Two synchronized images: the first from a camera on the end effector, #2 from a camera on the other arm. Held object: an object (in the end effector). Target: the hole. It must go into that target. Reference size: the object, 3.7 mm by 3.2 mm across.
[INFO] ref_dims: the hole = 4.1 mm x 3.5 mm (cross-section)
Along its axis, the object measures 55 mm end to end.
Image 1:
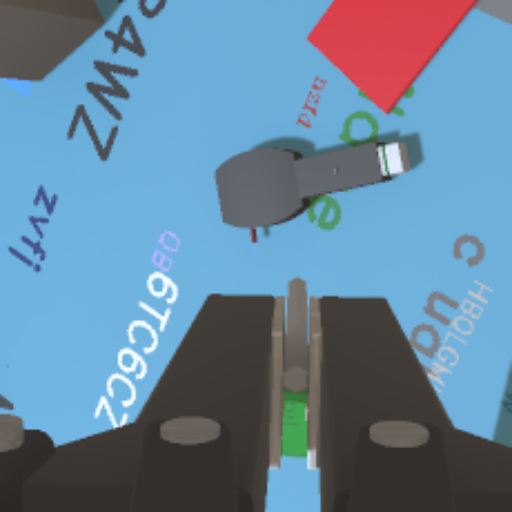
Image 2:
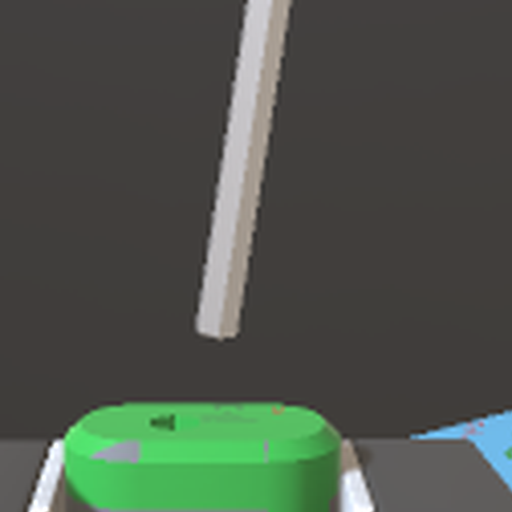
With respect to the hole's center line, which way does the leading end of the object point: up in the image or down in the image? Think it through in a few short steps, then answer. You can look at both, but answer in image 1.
Leading end at (297, 286)
50 mm back along its center line: (295, 367)
If it were straight, that would be at (239, 353)
The difference has a component of 13.3 px down in the image
At about 7.46 px/mm, that's 13.3 / 7.46 = 1.8 mm
Its rear end leans asin(1.8 / 50) = 2° that way, so its leading end points up in the image
=> Up
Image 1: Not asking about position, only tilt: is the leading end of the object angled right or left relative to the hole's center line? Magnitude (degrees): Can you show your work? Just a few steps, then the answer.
Leading end at (297, 286)
50 mm back along its center line: (295, 367)
If it were straight, that would be at (239, 353)
The difference has a component of 55.6 px right
At about 7.51 px/mm, that's 55.6 / 7.51 = 7.4 mm
Its rear end leans asin(7.4 / 50) = 9° that way, so its leading end points left
=> Left, 9 degrees
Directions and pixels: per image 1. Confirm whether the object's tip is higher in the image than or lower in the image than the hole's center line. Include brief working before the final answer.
Leading end at (297, 286), hole at (266, 424)
Gap along the axis ≈ 0.4 mm
Pushed straight in, it lands at (297, 286)
Its miss has a component of 139.1 px up in the image
Scale that way ≈ 5.4 px/mm
Offset = 139.1 / 5.4 = 25.8 mm
=> Higher
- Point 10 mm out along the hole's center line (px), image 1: (256, 442)
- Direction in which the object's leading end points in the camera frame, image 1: [-0.01, -0.15, 0.99]
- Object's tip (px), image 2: (215, 333)
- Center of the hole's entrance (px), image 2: (174, 422)
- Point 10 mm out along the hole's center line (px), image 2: (174, 282)
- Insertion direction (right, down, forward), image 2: [-0.01, 0.98, 0.22]
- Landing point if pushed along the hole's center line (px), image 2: (215, 337)
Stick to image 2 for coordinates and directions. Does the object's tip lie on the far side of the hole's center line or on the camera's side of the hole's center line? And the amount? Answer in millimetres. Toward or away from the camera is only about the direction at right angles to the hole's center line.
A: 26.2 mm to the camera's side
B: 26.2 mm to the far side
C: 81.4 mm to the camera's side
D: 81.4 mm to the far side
B
